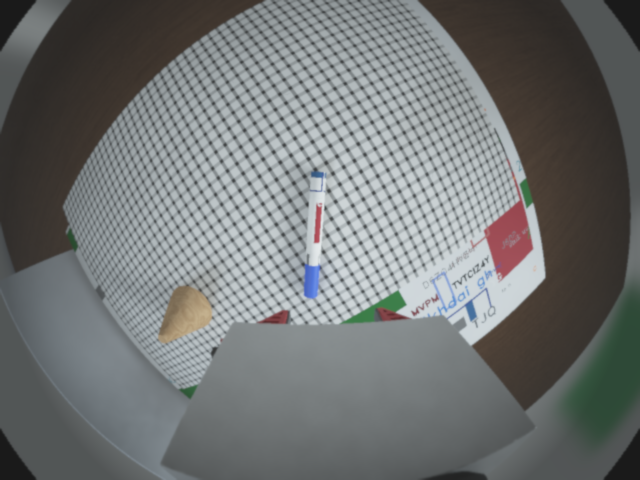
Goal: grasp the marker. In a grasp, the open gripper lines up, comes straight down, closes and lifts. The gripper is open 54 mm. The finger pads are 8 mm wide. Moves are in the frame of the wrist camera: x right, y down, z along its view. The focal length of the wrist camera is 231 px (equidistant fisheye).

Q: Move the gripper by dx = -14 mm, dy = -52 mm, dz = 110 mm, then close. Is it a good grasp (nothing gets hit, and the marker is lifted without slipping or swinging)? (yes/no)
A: yes
